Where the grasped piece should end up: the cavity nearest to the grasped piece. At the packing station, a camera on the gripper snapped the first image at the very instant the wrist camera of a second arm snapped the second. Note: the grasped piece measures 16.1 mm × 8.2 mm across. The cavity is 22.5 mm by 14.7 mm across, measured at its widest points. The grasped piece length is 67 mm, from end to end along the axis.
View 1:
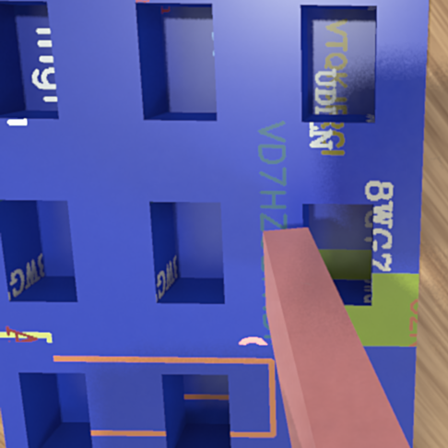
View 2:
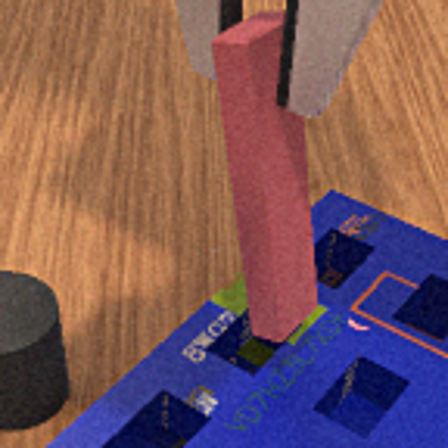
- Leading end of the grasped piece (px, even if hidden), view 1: (286, 268)
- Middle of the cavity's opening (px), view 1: (337, 255)
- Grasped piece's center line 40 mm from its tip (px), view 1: (325, 397)
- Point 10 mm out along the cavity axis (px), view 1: (335, 274)
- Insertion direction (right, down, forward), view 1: [0.00, -0.22, 0.98]
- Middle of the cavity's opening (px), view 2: (254, 336)
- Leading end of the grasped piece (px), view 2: (285, 322)
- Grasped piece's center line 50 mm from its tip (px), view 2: (263, 115)
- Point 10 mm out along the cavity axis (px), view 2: (257, 307)
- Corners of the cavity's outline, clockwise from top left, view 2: (204, 349), (255, 300), (302, 324), (252, 376)
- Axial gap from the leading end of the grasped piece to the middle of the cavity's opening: 1.20 cm
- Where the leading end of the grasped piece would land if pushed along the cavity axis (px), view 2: (280, 357)
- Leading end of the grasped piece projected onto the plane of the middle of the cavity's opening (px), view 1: (293, 246)
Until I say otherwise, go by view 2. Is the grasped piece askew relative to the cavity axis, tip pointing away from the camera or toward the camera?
Toward
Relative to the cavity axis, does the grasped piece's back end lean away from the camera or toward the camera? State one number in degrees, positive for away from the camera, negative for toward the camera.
9
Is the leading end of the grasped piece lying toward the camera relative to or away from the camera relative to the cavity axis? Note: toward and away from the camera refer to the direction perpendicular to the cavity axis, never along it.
Toward
